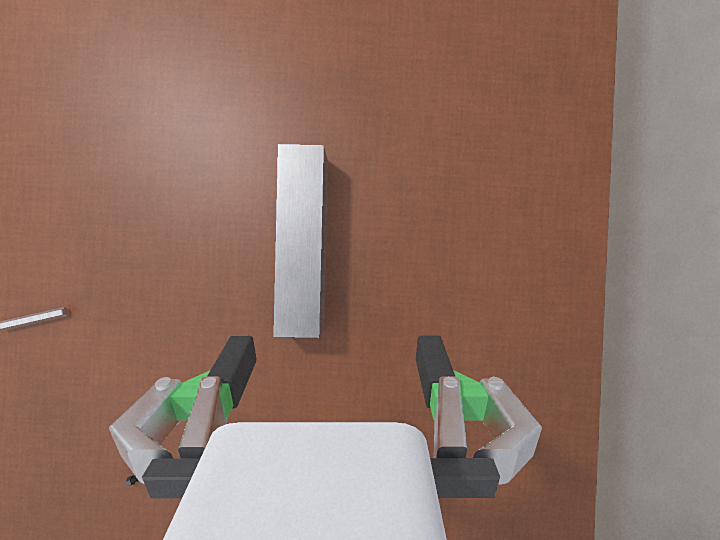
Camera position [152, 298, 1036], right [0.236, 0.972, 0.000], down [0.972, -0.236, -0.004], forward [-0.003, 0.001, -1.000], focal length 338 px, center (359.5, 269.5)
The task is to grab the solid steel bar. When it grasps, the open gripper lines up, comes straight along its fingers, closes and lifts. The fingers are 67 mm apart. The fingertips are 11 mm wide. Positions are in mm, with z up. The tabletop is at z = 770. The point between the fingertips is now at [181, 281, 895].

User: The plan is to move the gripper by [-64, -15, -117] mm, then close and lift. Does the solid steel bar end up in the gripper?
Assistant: Yes

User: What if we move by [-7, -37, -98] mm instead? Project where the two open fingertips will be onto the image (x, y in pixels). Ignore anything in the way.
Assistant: [245, 320] and [339, 320]

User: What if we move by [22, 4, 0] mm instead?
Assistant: [277, 398] and [438, 398]

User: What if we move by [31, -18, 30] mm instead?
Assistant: [196, 473] and [400, 473]

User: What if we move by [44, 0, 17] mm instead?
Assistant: [269, 475] and [452, 475]
